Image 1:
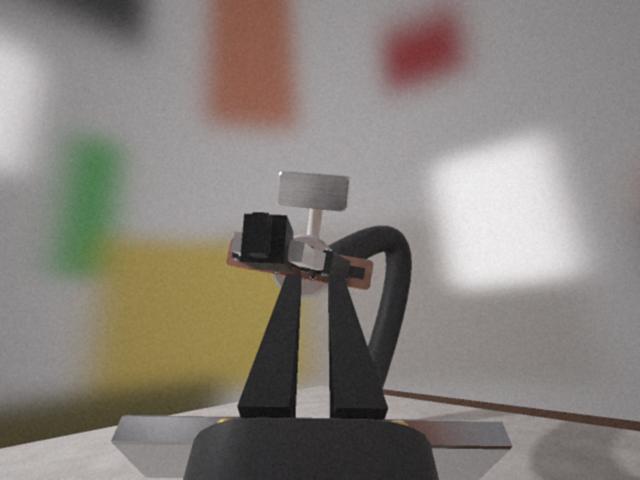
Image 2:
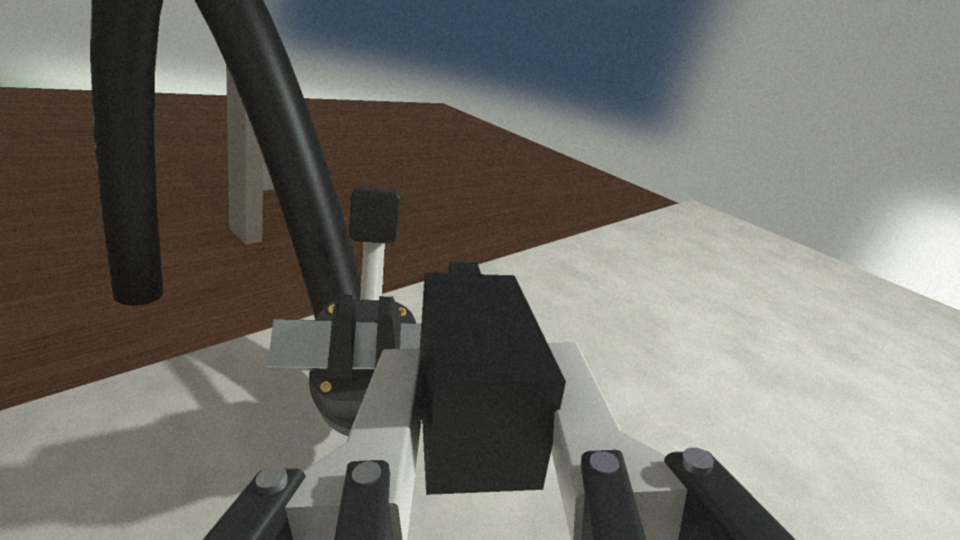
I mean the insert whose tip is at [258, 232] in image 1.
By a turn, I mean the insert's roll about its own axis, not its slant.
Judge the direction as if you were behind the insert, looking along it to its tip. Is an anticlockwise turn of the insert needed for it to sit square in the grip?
yes

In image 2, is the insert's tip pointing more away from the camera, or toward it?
away

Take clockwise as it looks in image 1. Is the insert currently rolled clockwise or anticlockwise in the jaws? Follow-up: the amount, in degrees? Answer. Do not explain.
anticlockwise, 7.7 deg
